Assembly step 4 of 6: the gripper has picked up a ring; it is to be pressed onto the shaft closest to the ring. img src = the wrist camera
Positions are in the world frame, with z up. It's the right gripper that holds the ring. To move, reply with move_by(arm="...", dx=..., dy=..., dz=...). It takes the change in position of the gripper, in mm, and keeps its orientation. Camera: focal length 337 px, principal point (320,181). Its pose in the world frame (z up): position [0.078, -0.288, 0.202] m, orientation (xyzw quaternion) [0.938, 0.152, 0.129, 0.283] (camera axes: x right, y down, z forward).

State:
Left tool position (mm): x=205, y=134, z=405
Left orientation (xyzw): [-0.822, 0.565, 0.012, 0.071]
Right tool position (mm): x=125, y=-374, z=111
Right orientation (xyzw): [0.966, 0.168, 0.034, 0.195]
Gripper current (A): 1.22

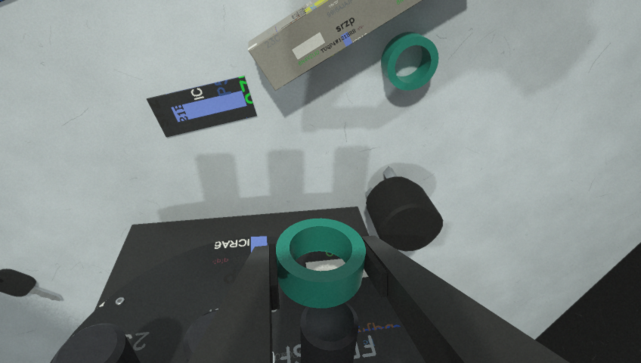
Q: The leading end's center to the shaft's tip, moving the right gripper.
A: move_by(arm="right", dx=6, dy=-11, dz=11)
